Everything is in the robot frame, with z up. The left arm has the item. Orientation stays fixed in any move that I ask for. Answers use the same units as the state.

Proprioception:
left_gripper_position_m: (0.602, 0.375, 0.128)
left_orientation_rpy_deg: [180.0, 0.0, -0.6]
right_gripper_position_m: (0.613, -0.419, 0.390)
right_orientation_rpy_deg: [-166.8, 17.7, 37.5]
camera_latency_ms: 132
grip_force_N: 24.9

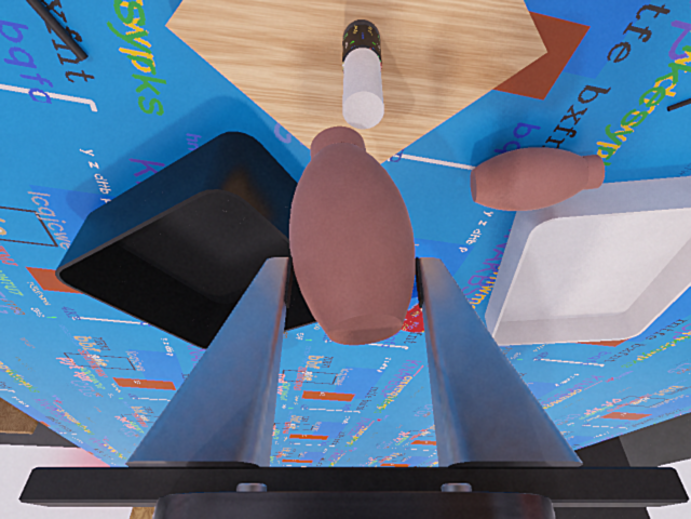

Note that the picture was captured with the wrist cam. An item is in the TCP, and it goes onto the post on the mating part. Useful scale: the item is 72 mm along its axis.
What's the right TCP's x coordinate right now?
0.613

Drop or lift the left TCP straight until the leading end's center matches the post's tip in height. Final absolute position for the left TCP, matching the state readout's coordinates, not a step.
(0.602, 0.375, 0.117)

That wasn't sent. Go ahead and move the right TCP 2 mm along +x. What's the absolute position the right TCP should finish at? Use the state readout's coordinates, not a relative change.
(0.615, -0.419, 0.390)

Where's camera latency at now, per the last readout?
132 ms
